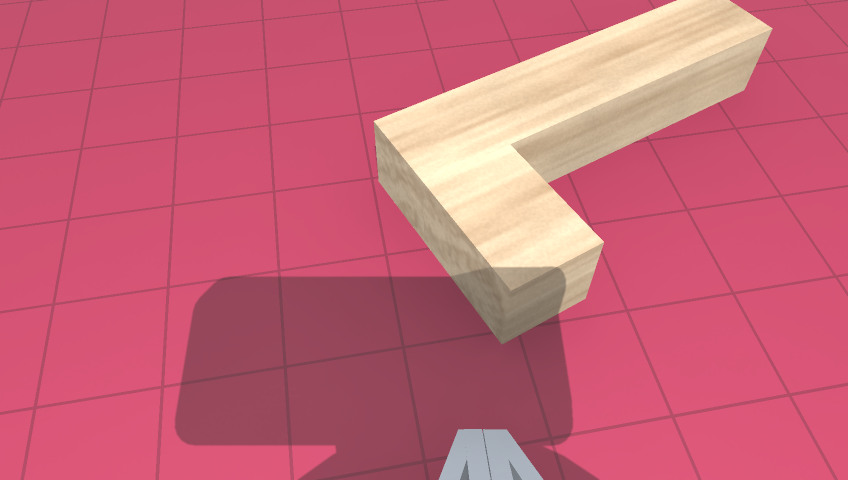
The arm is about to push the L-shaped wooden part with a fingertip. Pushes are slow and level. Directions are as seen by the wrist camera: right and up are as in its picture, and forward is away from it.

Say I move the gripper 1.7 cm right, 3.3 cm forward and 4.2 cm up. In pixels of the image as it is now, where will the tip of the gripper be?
[543, 229]

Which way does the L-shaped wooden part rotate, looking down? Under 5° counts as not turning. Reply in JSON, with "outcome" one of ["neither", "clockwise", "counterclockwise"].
{"outcome": "neither"}
